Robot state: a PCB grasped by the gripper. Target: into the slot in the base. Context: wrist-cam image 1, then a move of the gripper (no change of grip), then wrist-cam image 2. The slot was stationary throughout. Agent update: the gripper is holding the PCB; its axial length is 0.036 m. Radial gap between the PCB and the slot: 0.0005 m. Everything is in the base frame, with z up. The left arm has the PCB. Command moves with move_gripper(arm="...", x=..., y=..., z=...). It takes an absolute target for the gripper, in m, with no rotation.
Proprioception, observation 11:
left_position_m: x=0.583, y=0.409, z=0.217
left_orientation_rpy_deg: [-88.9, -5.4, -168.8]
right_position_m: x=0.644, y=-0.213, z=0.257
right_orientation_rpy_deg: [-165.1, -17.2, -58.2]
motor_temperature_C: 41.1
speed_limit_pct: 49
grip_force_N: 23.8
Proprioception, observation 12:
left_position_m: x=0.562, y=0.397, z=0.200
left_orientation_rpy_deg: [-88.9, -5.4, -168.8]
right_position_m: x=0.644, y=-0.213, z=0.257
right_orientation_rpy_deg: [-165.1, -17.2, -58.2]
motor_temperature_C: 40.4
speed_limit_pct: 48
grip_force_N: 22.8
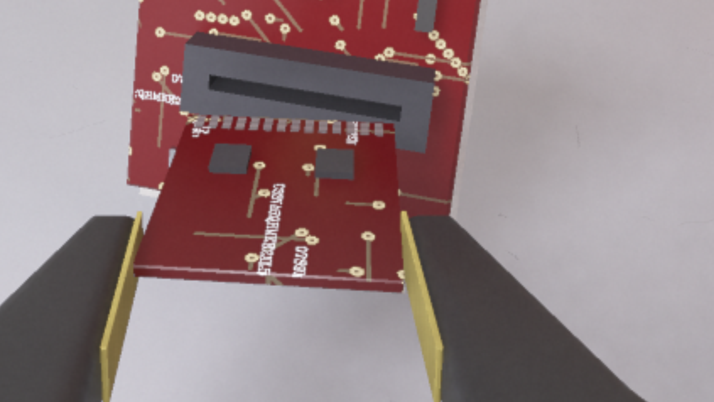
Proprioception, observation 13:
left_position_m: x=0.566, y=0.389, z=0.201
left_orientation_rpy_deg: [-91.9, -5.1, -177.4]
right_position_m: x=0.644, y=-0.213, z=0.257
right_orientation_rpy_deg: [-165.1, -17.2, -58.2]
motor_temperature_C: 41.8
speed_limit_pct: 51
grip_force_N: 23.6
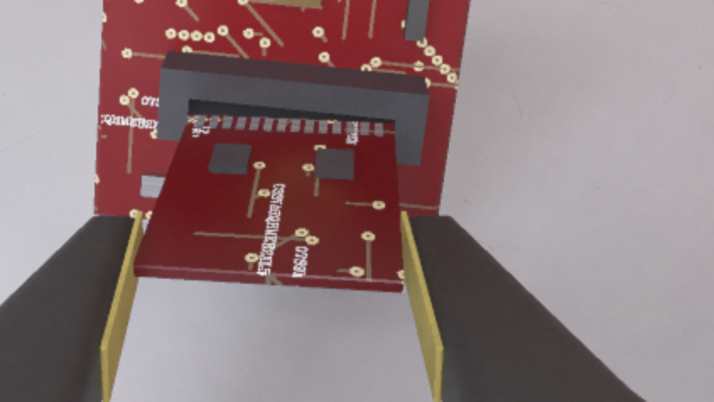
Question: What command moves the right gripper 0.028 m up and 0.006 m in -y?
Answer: move_gripper(arm="right", x=0.644, y=-0.219, z=0.285)
